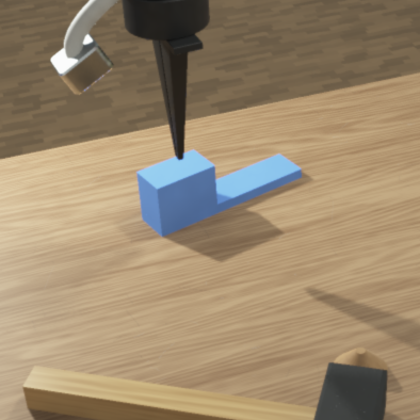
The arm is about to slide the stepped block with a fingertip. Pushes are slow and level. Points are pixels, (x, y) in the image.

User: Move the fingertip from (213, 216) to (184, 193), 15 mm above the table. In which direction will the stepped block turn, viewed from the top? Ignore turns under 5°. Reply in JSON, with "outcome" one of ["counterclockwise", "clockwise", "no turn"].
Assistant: {"outcome": "clockwise"}
